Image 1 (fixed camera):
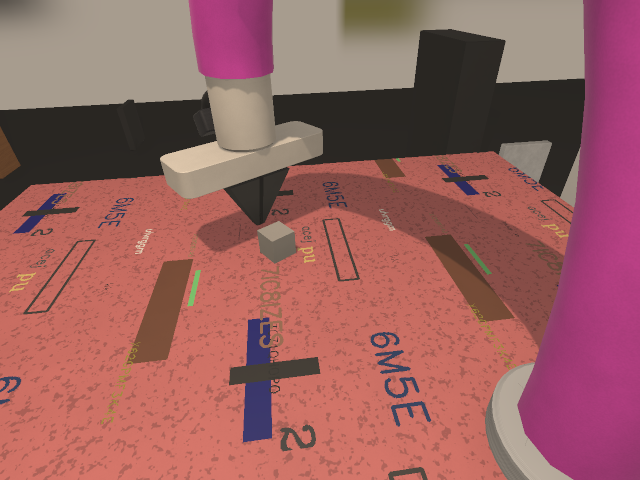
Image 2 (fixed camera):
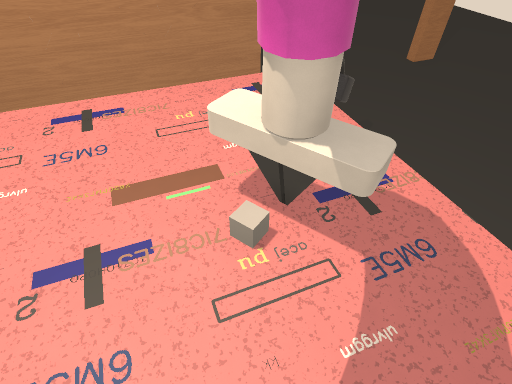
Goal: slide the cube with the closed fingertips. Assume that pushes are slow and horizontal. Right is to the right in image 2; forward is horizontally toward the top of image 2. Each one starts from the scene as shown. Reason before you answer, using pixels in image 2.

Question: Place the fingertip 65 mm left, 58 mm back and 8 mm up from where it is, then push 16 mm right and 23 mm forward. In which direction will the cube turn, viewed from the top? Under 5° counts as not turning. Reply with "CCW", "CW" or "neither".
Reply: Center of mass: (249, 223)
Path: (216, 241) to (235, 221)
Looking along the push, its line passes 11 mm left of the center of mass.
Pushing on the left turns it clockwise.
Answer: CW

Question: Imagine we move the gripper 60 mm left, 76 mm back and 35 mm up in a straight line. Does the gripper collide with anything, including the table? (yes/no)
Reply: Path of the gripper's tip: (286, 201) to (217, 238)
Height above the table: 8 mm to 42 mm
After 33 mm, a finger hits the cube at (262, 208).
Answer: yes
